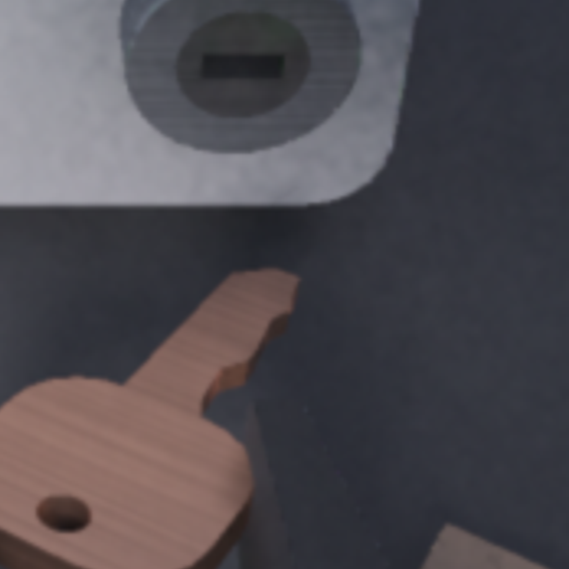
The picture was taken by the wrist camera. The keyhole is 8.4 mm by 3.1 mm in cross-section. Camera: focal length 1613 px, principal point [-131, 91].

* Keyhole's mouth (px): [242, 65]
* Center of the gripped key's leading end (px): [285, 284]
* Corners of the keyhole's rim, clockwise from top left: [202, 53], [285, 53], [282, 77], [200, 77]
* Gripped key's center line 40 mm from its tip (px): [59, 535]
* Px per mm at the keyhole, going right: 9.9
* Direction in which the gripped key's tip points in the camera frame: [0.59, -0.36, 0.73]
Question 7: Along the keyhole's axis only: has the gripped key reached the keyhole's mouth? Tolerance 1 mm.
No
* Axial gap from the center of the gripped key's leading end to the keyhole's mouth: 31.6 mm
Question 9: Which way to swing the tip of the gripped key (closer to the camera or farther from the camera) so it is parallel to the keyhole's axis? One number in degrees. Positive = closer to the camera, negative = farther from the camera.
+20
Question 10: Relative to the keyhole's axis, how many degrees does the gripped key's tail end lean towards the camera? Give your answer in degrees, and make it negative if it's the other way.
+20
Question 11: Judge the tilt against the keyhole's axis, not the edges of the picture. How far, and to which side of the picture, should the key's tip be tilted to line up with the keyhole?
28° to the left
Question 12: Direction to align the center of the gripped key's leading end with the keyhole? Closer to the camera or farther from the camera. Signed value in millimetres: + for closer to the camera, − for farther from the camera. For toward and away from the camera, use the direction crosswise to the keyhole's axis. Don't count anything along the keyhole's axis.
+1.2
